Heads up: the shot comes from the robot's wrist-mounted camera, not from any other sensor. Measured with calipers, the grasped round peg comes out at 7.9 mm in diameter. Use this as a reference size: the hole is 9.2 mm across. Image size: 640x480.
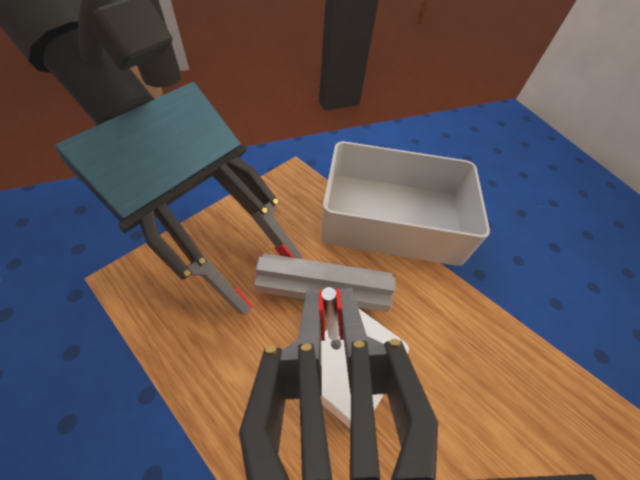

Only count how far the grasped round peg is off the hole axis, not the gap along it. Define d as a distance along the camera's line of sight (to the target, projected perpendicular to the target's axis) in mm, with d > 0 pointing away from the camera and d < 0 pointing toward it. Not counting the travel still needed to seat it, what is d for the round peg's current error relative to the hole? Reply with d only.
-6.4

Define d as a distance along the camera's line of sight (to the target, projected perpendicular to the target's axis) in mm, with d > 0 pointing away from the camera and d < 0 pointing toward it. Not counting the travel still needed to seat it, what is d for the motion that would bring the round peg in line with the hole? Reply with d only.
6.4

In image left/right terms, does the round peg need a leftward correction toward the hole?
No

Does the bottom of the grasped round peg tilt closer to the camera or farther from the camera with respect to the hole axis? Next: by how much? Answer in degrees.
1° closer

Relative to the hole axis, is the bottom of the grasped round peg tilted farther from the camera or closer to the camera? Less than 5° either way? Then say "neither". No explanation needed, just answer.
neither

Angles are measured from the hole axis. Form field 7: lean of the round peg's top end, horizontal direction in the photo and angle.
Left, 9°

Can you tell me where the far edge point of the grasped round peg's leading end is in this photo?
(335, 329)

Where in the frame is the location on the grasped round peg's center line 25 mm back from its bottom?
(331, 319)

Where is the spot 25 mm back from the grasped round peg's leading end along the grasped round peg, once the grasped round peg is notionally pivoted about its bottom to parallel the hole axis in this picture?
(337, 321)

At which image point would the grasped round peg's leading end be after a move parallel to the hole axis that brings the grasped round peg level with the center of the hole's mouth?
(328, 349)
